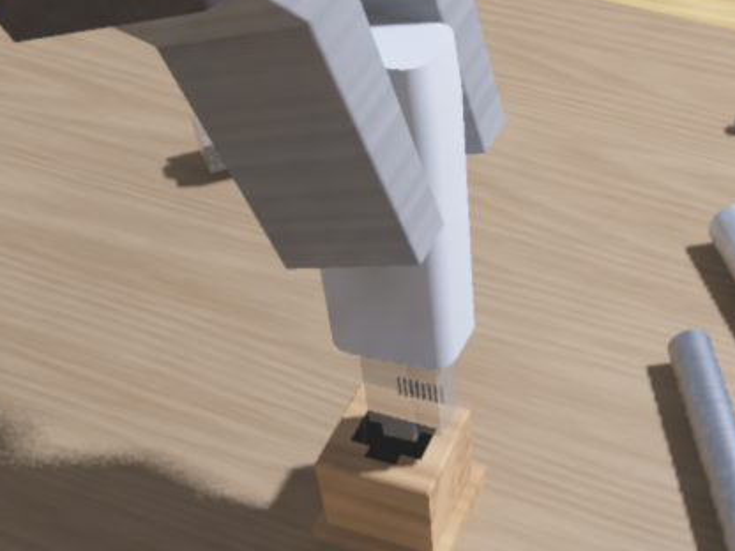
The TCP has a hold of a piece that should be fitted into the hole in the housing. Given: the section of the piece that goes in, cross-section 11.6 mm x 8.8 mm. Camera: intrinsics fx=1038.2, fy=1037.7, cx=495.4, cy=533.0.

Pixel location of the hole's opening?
(393,434)

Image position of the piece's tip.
(413,415)

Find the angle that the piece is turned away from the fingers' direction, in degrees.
15°

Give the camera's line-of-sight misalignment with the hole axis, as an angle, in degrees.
41°

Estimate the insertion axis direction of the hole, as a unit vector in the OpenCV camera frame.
[0.00, 0.58, 0.82]

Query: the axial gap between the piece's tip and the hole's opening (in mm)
5 mm

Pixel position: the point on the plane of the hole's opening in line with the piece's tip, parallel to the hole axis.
(415,435)

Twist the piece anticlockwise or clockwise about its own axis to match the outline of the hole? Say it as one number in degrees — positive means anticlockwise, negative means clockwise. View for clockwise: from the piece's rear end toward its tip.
0

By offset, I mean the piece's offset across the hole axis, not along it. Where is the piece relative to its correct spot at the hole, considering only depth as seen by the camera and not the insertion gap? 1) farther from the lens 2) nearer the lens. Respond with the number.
2

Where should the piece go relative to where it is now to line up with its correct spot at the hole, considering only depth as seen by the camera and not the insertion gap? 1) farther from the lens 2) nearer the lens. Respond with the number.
1

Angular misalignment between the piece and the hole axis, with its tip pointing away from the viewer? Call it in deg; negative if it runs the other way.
-7

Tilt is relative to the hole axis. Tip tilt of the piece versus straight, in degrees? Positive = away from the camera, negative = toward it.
-7°
